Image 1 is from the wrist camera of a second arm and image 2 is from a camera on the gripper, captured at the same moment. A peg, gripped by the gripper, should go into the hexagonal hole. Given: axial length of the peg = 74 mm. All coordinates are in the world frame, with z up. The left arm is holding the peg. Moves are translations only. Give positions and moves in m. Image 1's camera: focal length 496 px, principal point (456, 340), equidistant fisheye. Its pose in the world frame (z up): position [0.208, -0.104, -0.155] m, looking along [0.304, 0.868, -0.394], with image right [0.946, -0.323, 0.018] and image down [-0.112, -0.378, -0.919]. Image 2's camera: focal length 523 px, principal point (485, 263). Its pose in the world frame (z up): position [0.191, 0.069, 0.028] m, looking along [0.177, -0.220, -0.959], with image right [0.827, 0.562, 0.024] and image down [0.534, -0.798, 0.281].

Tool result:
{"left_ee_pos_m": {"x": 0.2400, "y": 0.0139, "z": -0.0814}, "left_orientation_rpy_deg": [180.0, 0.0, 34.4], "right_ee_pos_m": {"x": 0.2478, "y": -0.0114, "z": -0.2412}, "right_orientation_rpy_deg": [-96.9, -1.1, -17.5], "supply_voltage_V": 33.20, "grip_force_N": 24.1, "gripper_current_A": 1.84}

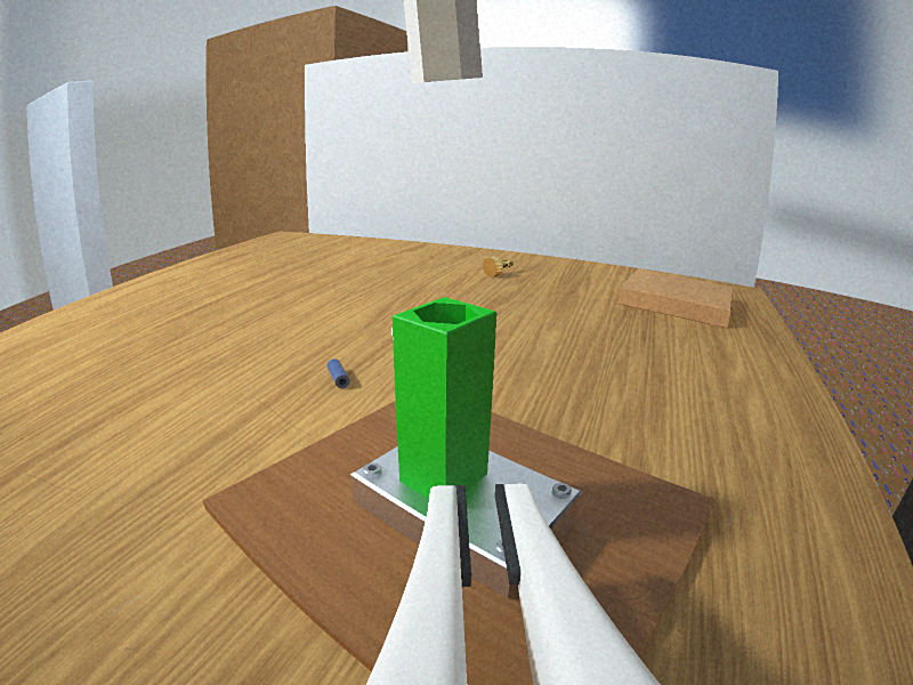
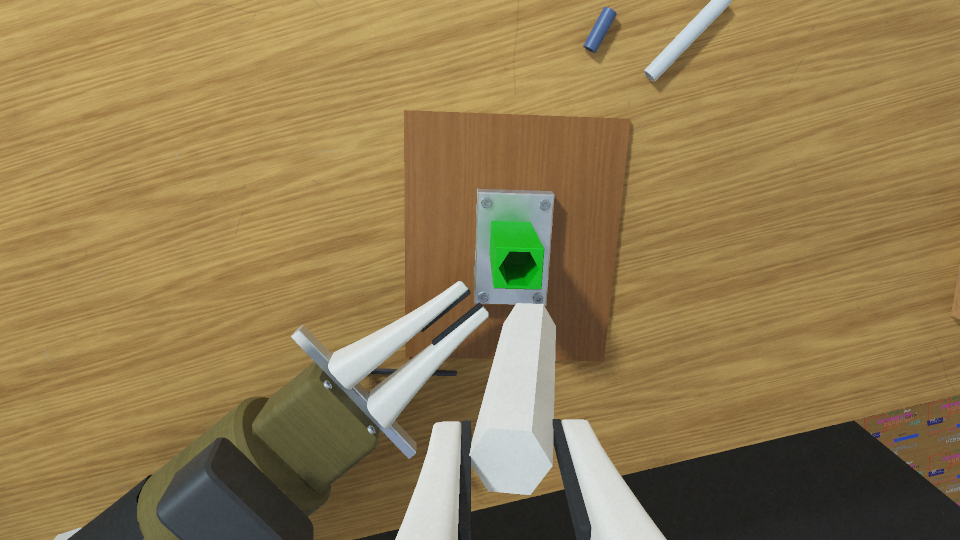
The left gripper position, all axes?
{"x": 0.2400, "y": 0.0139, "z": -0.0814}
